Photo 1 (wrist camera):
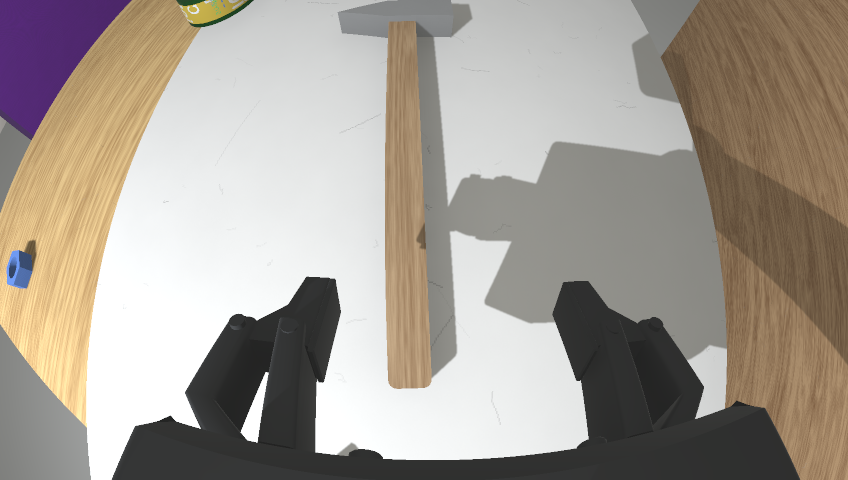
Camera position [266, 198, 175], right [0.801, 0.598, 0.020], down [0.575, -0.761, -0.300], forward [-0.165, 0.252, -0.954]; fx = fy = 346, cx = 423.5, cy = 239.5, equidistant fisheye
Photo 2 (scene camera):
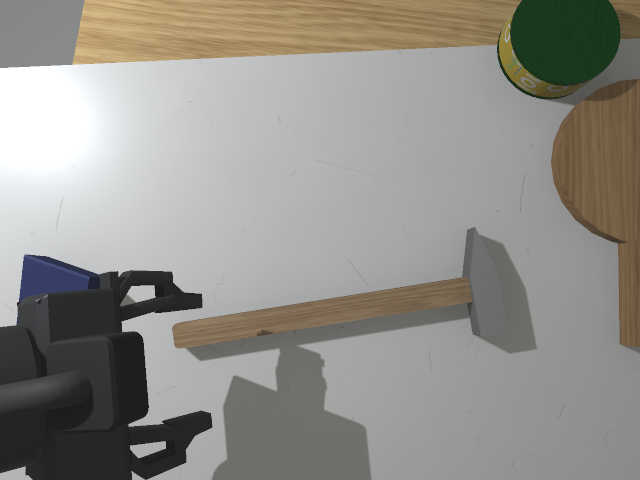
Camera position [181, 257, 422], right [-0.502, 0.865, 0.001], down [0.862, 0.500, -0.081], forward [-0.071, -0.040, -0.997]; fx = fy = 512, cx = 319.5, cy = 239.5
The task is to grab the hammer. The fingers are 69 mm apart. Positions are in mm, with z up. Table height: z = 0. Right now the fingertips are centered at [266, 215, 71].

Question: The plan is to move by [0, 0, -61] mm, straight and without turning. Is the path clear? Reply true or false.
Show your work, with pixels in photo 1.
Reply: Path of the gripper's tip: [450, 298] to [438, 315]
Height above the table: 71 mm to 10 mm
Nothing is in the way.
Answer: true
